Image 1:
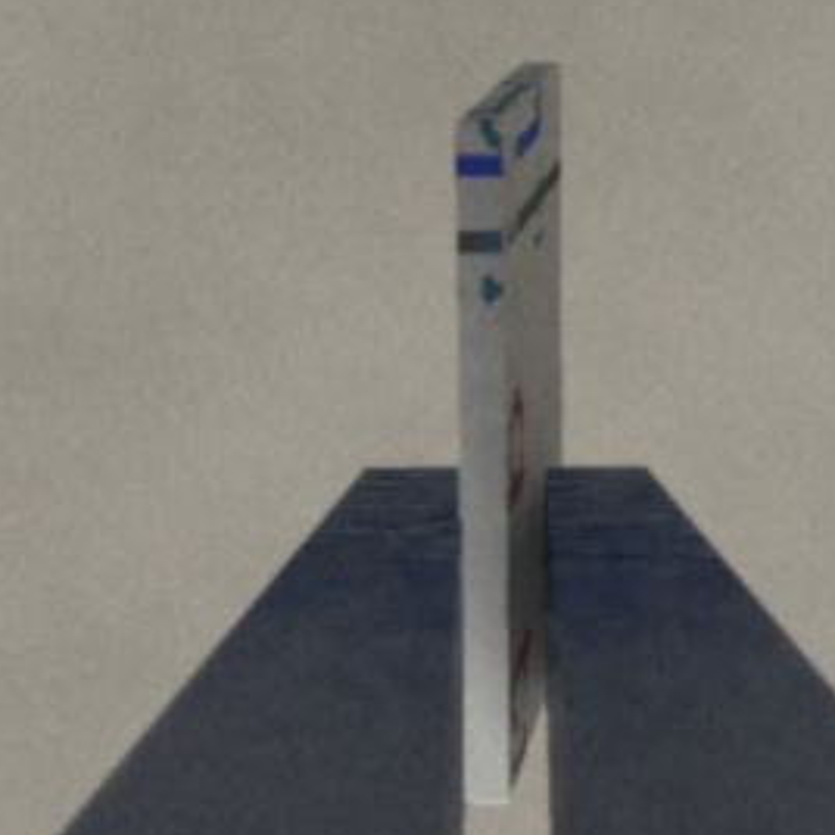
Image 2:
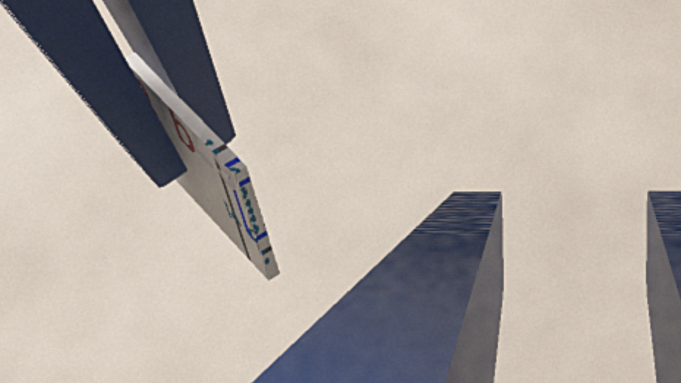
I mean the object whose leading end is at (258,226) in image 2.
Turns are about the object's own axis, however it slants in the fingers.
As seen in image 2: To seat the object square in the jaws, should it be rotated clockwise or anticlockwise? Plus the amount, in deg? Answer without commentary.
Anticlockwise, 7.2°
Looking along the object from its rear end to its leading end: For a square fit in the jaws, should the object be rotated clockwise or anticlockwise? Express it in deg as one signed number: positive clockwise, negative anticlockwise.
7.2
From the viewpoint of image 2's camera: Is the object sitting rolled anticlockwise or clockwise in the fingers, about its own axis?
Clockwise
